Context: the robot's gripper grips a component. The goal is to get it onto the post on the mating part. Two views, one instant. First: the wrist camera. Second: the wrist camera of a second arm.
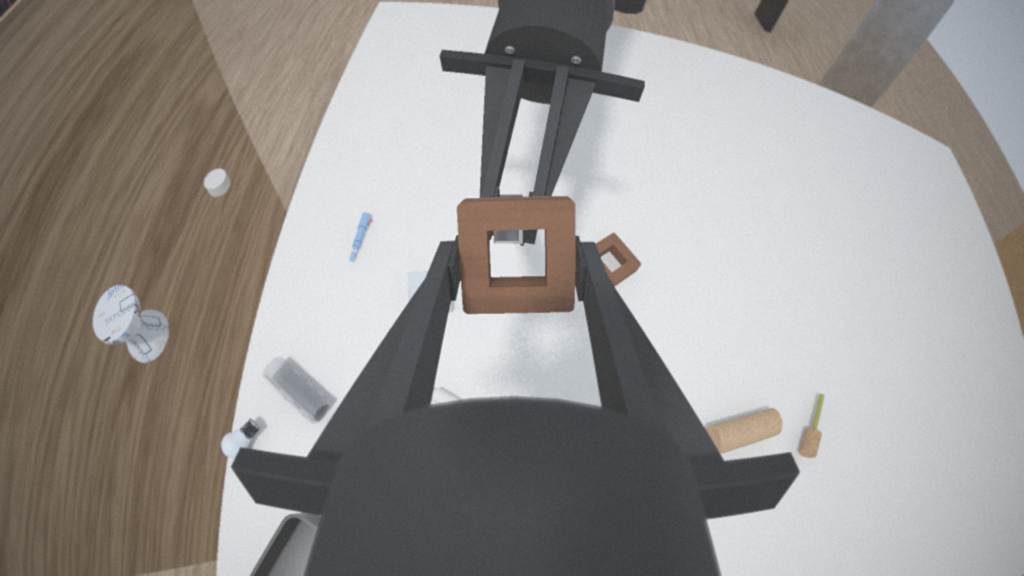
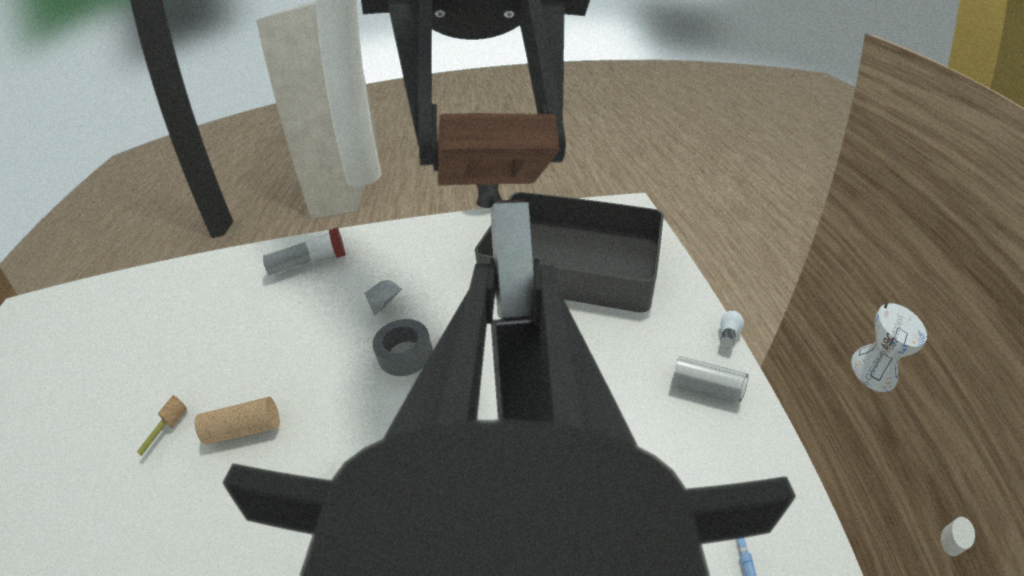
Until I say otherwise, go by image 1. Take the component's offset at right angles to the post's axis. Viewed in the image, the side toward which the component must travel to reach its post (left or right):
Left
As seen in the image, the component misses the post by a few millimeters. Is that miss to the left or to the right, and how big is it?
To the right, 3.5 mm
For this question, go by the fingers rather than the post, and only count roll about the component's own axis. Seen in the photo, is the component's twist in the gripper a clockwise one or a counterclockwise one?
It's a counterclockwise twist.
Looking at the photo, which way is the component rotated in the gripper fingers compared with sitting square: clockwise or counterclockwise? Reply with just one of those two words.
counterclockwise
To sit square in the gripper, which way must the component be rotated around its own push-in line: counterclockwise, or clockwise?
It must be rotated clockwise, by 2 degrees.
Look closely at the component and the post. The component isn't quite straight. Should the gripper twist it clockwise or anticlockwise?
clockwise
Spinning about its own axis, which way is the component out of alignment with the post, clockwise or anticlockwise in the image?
It's out anticlockwise.
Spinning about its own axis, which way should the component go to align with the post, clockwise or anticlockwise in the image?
It should go clockwise.
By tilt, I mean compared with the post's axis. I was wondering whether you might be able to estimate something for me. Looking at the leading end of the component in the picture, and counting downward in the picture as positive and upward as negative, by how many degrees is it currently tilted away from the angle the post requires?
-4°
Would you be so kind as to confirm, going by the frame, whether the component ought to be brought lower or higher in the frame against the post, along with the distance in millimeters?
Higher, 5.7 mm
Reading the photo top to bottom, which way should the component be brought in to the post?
Toward the top
